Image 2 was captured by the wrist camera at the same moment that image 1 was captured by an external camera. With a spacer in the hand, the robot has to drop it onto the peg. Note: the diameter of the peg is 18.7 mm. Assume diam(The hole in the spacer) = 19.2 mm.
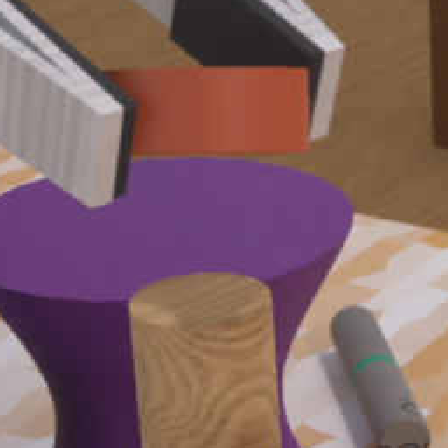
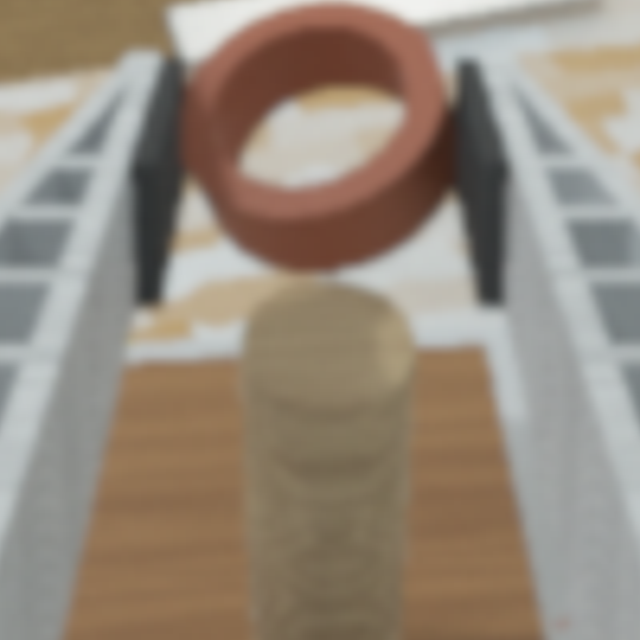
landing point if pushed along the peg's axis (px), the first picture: (216, 308)
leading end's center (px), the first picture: (204, 153)
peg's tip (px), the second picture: (327, 341)
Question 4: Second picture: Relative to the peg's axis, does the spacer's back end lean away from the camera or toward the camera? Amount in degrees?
toward, 13 deg
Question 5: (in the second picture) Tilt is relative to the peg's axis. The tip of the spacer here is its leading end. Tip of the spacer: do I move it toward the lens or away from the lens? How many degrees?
Toward the lens, 13°
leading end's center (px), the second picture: (332, 164)
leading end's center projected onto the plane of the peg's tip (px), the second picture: (331, 313)
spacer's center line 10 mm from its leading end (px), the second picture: (309, 104)
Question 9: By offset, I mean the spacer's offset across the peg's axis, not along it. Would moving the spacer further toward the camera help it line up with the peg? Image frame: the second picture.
Yes
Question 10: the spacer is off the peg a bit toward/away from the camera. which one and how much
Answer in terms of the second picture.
away, 4 mm
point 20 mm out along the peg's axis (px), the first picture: (188, 155)
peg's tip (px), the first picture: (200, 299)
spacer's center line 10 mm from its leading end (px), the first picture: (203, 73)
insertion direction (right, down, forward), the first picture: [0.05, 0.92, 0.40]
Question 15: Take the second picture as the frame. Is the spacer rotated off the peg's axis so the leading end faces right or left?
right
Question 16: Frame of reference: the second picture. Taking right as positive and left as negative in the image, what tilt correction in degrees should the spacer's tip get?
-13°
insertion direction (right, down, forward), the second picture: [0.00, 0.80, 0.60]
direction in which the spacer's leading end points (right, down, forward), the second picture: [0.22, 0.63, 0.75]
